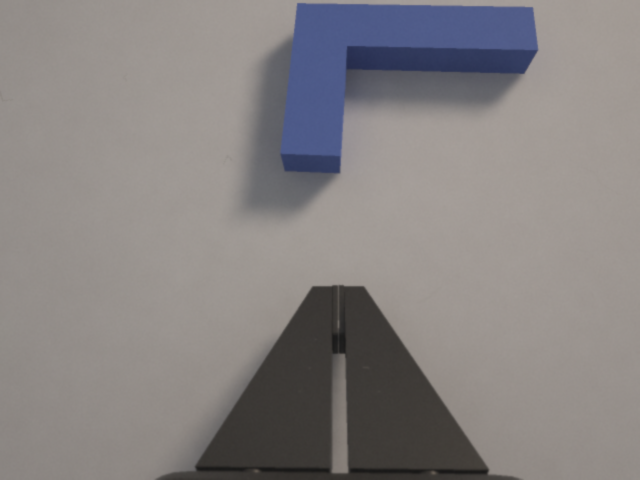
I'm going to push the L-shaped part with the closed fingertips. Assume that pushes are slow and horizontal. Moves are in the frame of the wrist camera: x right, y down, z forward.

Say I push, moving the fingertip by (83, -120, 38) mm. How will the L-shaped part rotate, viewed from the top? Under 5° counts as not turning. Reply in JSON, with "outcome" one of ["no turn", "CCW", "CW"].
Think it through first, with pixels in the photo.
The push goes from (338, 294) to (518, 16).
In the photo, it goes mostly up.
The center of mass is at (379, 61).
The push's line passes right of the center of mass.
Pushing up, right of the center of mass, turns it counterclockwise.
Answer: {"outcome": "CCW"}

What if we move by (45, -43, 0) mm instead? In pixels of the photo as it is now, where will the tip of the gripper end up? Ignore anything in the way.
(463, 175)
